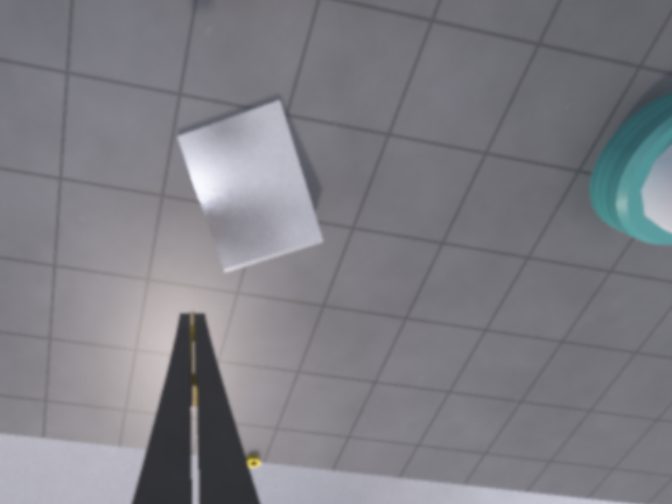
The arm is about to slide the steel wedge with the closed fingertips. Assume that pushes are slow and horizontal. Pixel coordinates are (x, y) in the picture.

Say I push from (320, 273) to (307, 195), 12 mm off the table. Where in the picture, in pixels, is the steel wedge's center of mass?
(255, 202)

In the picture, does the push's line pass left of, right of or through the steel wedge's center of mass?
Right of it

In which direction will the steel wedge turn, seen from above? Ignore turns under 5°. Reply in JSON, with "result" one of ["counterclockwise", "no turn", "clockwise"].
{"result": "counterclockwise"}
